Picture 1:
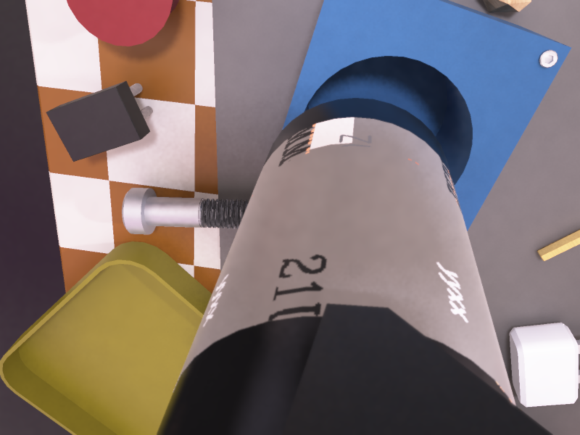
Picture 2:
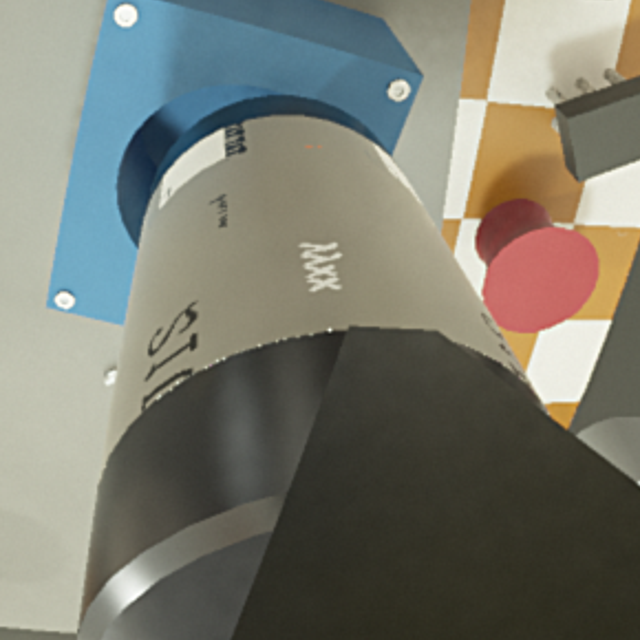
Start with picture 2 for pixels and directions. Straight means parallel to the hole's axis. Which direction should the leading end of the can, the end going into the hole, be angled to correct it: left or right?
right
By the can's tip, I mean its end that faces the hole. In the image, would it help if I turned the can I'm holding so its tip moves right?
Yes
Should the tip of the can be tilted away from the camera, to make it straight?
No
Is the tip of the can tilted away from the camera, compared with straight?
Yes
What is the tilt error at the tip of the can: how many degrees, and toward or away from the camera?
5.1° away from the camera
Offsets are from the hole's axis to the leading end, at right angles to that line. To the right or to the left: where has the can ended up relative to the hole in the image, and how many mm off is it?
To the right, 11 mm
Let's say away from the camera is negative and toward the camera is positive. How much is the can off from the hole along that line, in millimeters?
+6 mm
